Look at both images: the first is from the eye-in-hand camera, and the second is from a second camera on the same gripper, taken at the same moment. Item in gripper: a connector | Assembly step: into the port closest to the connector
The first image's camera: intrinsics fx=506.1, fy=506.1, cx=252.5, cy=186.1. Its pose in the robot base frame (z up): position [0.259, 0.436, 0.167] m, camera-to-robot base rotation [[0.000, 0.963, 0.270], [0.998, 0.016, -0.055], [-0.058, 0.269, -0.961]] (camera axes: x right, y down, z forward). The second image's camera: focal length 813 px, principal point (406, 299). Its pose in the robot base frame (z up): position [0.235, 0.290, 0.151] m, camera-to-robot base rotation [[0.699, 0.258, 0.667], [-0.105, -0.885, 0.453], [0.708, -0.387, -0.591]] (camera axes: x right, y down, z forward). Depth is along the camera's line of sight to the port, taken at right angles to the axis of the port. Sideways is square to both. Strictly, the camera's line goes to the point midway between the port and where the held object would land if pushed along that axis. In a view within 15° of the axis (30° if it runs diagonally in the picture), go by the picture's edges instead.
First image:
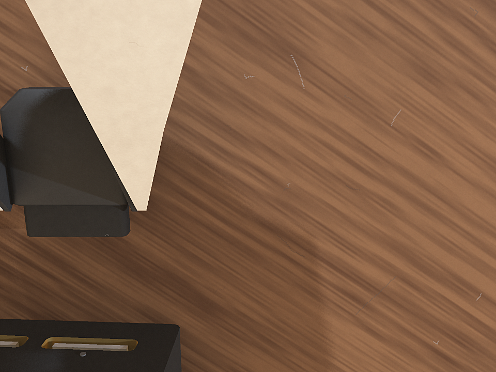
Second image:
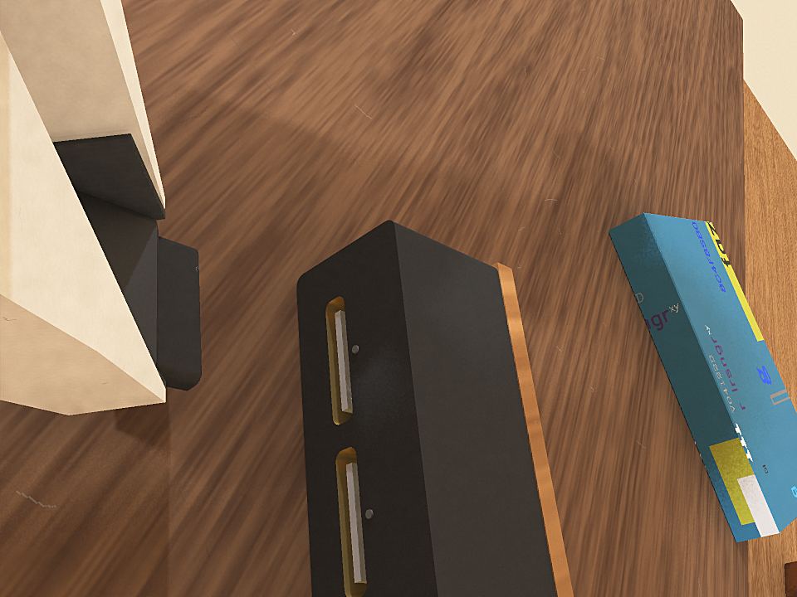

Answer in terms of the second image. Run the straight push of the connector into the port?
No. Turn the connector 3.3 deg clockwise, as seen from its tail end. Then slide it straight in.
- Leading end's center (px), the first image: (79, 233)
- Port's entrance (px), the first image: (89, 343)
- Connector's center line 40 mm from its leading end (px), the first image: (67, 111)
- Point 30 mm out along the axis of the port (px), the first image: (82, 265)
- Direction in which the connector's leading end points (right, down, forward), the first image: [0.00, 0.96, 0.27]
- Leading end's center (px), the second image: (191, 317)
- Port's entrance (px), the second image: (338, 358)
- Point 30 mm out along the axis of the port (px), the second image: (236, 330)
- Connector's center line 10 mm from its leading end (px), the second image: (148, 305)
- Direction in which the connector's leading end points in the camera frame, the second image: [0.70, 0.26, 0.67]
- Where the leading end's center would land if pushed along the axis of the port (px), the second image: (338, 358)
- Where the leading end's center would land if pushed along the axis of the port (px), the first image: (90, 343)
